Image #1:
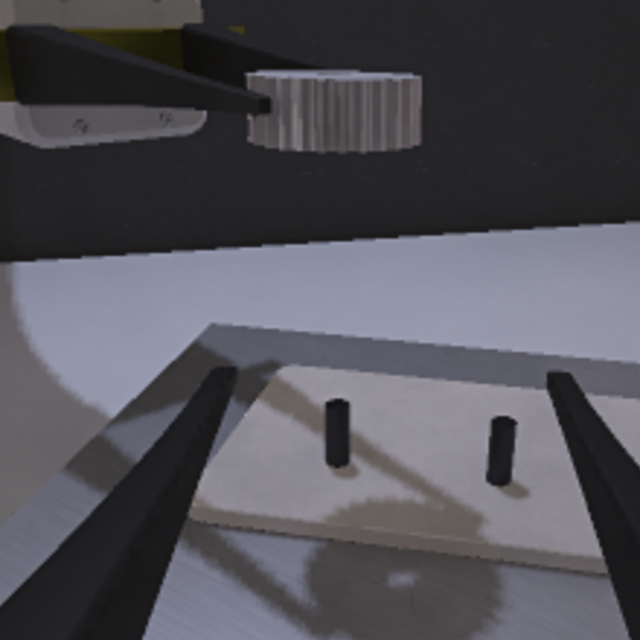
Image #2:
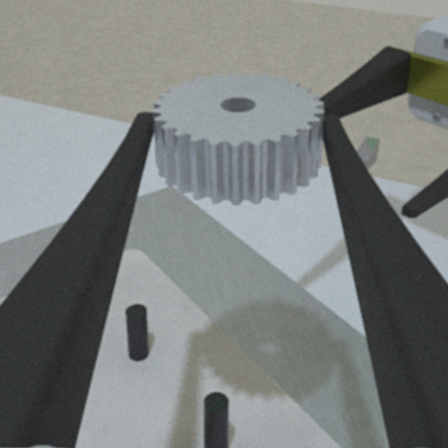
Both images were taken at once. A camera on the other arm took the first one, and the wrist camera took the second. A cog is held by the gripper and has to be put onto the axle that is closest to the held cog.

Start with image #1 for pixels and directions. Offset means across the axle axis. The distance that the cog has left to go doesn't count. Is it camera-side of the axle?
Yes.
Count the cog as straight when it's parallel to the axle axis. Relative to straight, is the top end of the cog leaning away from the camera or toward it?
It leans 3 degrees away from the camera.
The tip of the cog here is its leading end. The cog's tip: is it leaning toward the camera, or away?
toward
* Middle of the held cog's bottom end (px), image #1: x=335, y=141
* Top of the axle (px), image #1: x=337, y=404
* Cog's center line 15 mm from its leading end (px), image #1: x=334, y=83
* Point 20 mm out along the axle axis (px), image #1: x=337, y=348
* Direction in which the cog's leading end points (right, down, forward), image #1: [-0.02, 0.93, 0.37]
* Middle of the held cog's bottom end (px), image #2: x=238, y=159
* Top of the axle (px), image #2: x=216, y=401
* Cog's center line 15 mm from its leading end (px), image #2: x=238, y=112
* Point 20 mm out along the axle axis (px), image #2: x=216, y=354
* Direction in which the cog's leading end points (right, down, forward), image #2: [0.01, 0.90, 0.44]
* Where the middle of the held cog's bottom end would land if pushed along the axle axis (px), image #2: x=235, y=386
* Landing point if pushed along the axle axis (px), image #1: x=335, y=417
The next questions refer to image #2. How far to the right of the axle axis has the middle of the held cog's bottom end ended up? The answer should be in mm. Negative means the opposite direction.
+6
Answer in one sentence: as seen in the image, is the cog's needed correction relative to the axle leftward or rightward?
Its needed correction is leftward.
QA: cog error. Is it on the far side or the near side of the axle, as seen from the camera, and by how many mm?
Far side, 7 mm
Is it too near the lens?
No
